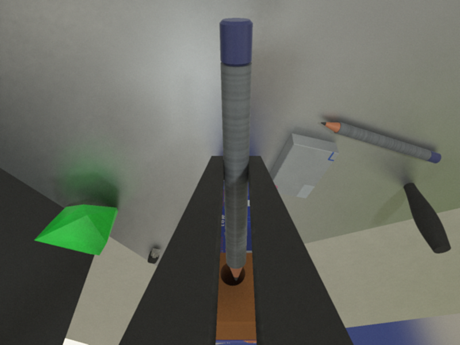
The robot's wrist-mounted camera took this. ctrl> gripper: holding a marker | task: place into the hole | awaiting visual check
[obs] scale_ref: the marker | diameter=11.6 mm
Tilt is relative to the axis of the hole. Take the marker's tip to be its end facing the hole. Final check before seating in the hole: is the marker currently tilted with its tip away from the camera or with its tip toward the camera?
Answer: It is tilted with its tip 13° toward the camera.
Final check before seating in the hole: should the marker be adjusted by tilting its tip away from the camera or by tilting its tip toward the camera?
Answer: It should be adjusted by tilting its tip 13° away from the camera.
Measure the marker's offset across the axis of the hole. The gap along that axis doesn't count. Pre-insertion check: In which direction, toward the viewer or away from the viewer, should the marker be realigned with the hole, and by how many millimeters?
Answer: Away from the viewer, 11.7 mm
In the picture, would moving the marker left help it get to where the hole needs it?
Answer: Yes
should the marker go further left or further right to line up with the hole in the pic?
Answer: further left
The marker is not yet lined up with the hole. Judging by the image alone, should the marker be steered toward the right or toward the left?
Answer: Toward the left
